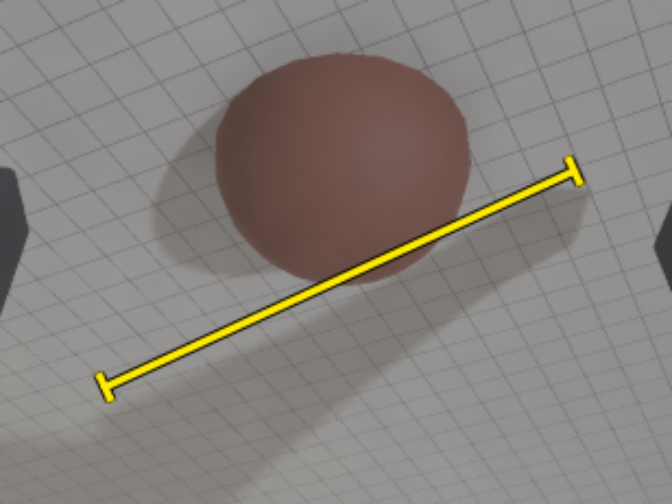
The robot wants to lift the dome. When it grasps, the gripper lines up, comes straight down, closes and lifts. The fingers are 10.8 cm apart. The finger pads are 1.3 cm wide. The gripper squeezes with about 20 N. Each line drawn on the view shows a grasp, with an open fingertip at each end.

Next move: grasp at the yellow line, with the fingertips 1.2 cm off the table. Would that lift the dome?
No.
